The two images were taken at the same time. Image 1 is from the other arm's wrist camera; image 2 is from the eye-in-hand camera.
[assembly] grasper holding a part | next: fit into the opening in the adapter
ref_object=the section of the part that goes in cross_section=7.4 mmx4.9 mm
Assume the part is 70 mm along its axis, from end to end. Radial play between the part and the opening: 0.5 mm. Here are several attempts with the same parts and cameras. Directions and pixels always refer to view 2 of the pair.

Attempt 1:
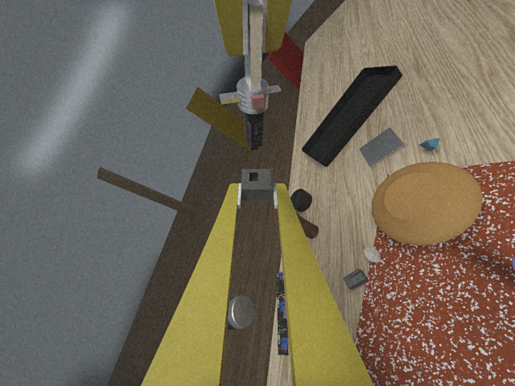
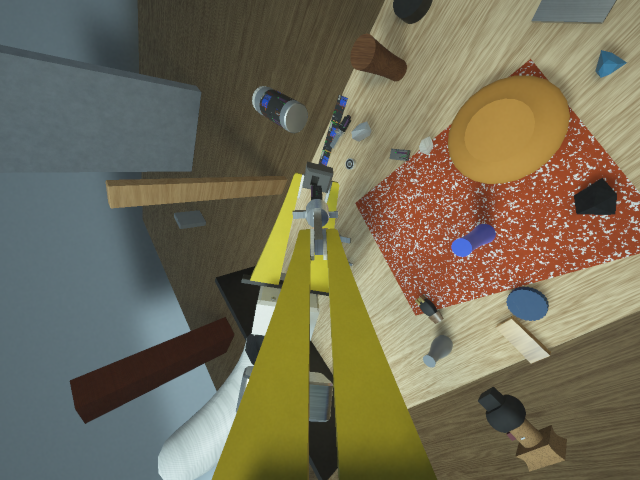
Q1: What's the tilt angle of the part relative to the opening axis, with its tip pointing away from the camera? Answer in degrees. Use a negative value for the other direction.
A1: -1

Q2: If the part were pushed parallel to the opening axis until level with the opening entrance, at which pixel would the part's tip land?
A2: (315, 176)

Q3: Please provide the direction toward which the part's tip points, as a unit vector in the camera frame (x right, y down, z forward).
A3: [-0.03, -0.62, 0.79]

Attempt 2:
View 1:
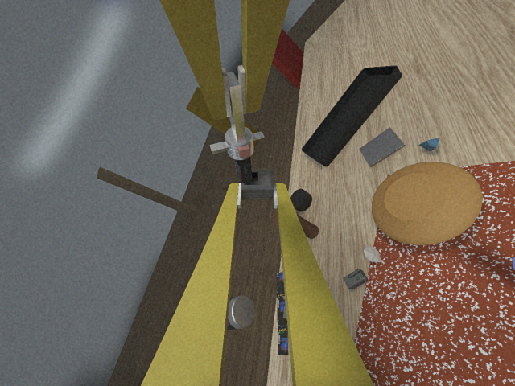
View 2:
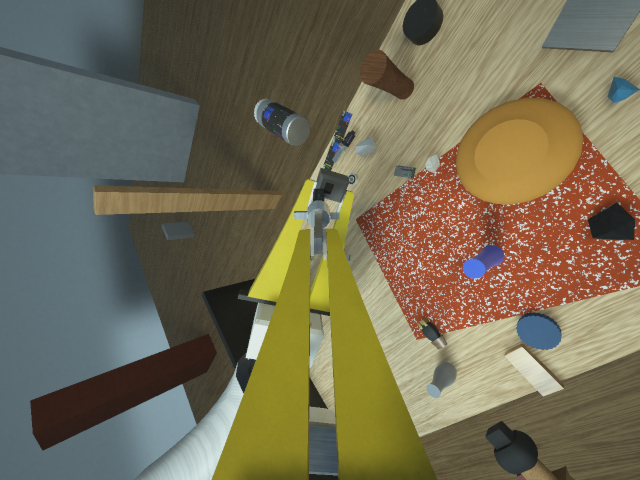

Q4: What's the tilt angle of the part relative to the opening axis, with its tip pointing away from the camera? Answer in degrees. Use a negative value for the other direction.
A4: -1

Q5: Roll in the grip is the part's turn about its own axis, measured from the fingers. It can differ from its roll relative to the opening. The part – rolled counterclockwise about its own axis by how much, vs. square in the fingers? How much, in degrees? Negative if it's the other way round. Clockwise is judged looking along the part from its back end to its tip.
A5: 0

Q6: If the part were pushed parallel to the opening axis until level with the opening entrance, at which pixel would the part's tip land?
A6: (318, 191)

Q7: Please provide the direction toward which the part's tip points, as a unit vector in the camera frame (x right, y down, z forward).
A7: [0.00, -0.57, 0.82]

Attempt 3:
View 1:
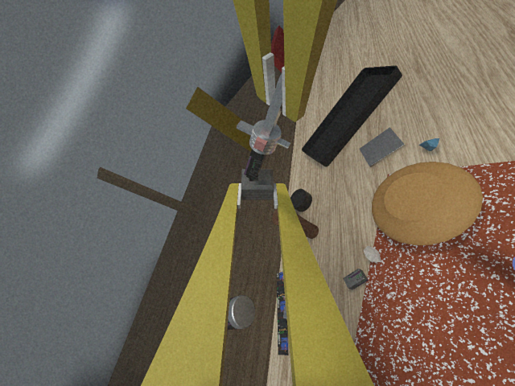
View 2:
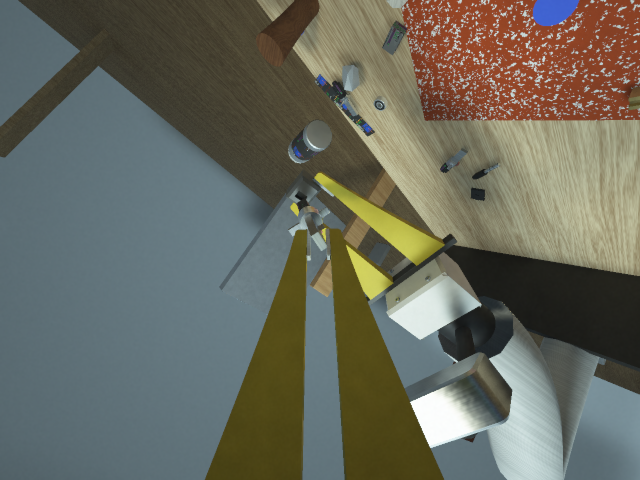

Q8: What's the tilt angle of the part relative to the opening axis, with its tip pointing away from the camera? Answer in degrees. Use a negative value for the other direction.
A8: +12

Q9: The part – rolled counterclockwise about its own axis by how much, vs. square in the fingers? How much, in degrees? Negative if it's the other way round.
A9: +30

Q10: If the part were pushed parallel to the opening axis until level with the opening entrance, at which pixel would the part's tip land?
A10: (304, 201)

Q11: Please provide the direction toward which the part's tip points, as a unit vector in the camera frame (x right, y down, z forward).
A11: [-0.18, -0.41, 0.89]

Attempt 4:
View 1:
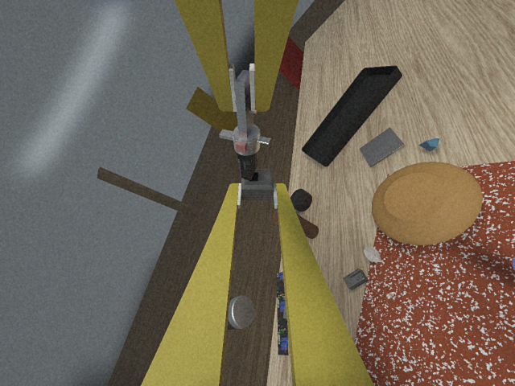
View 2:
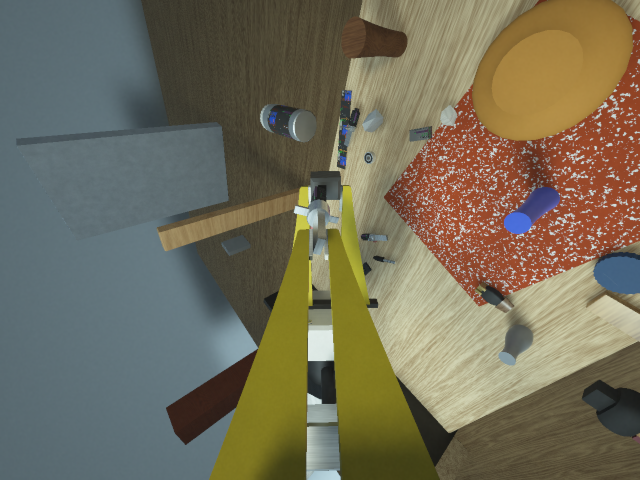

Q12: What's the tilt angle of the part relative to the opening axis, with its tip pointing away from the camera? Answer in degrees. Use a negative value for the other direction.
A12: 0

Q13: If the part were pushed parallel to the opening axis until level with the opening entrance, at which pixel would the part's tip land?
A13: (317, 191)

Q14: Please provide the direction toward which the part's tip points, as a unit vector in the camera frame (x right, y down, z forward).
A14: [-0.02, -0.59, 0.80]

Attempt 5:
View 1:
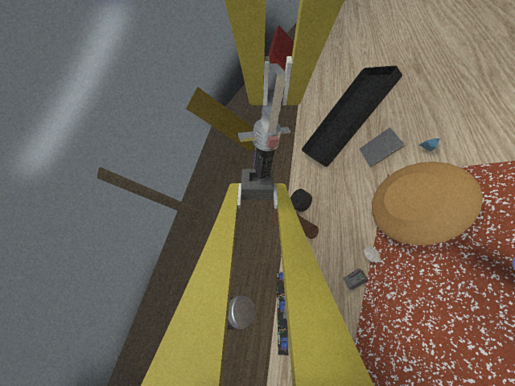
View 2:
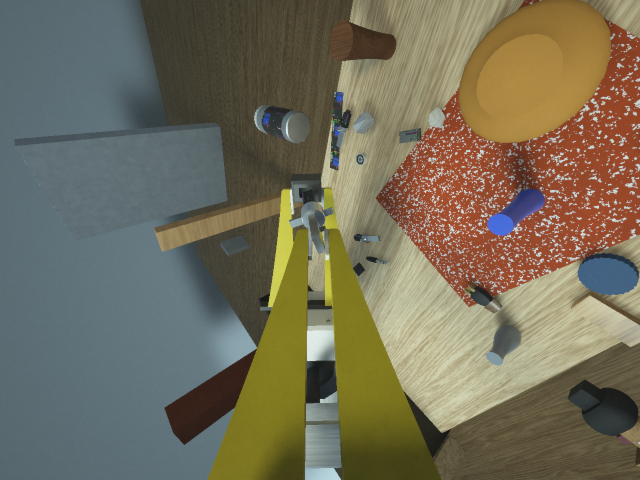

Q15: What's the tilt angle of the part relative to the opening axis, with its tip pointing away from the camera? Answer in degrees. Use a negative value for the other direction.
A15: +4

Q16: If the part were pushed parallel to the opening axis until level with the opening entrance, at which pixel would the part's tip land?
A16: (309, 194)

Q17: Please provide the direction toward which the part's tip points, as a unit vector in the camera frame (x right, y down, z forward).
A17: [-0.12, -0.54, 0.83]

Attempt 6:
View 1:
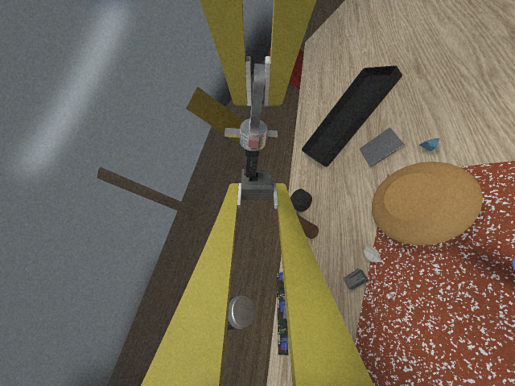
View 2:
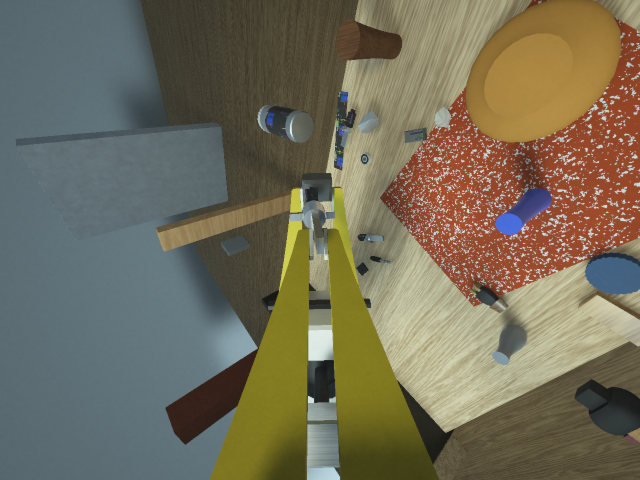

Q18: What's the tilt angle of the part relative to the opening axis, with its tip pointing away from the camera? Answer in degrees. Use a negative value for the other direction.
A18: +2

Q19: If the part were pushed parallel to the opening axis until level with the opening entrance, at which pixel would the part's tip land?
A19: (310, 192)

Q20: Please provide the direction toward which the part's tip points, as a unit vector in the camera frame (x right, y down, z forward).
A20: [-0.11, -0.57, 0.82]
